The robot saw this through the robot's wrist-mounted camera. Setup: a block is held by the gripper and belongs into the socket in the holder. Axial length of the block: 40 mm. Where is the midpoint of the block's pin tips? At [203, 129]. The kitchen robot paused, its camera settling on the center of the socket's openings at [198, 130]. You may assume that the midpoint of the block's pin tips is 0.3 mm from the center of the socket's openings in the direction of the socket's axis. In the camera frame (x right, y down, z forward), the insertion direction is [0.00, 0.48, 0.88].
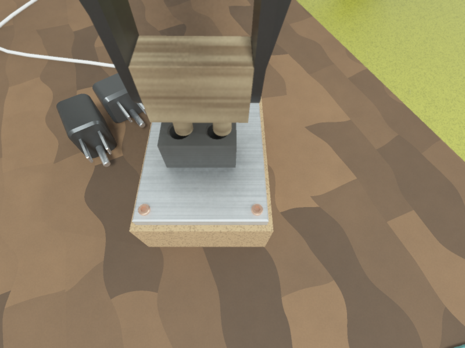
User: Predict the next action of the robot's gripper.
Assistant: Move the block 2.5 mm to the left. Then slide it straight in.
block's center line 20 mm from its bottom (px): [199, 97]
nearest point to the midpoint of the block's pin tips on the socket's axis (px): [198, 129]
